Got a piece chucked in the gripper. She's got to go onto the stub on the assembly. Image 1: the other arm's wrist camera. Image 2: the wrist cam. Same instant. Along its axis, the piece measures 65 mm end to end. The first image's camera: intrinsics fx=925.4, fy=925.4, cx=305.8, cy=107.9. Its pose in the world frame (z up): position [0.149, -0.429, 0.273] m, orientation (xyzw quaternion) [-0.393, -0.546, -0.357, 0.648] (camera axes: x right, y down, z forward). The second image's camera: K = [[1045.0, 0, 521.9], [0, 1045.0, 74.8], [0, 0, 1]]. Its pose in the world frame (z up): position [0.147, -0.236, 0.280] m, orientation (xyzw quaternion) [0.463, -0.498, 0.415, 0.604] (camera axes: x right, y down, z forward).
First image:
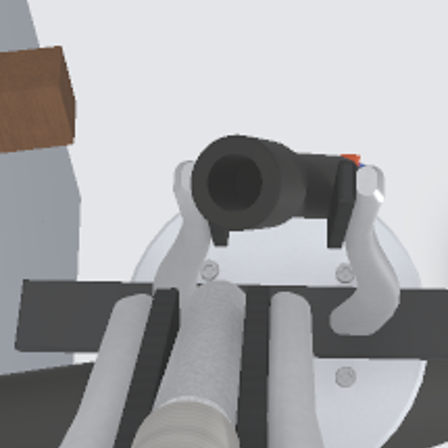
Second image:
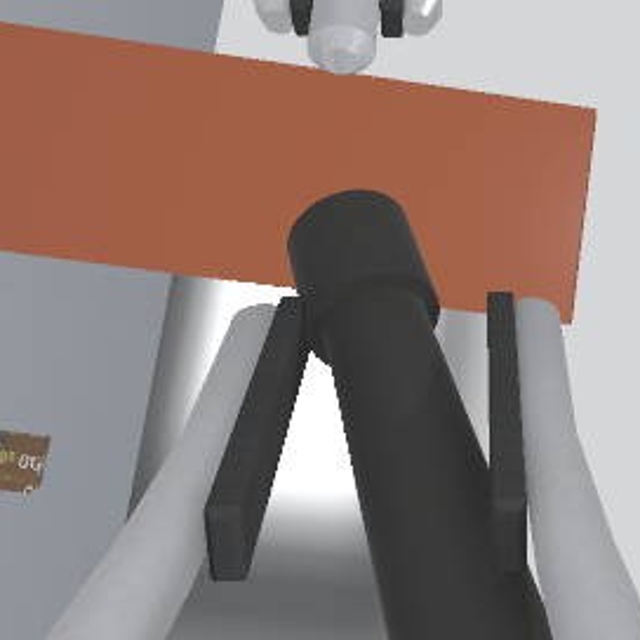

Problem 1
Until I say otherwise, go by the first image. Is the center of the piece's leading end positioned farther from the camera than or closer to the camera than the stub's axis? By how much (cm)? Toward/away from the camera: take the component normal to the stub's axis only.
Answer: 1.07 cm closer
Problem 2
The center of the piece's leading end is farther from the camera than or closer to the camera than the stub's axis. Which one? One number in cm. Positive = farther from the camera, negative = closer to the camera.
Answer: -1.07
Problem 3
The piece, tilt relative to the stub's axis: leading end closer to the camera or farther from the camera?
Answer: closer
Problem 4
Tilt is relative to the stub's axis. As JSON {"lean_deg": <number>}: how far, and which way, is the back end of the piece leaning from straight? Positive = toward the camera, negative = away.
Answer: {"lean_deg": -7}
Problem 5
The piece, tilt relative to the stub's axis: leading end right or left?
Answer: left
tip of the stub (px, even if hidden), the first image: (219, 305)
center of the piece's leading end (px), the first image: (234, 182)
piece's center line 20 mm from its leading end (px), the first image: (283, 184)
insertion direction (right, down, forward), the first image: [0.02, 0.11, -0.99]
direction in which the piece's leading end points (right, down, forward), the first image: [-0.27, -0.09, -0.96]
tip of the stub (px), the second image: (339, 61)
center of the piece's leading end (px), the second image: (348, 235)
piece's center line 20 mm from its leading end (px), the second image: (399, 402)
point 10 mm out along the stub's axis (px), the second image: (330, 141)
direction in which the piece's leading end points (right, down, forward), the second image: [-0.33, -0.53, 0.78]
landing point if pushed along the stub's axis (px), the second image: (357, 138)
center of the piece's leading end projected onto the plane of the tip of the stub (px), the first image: (228, 204)
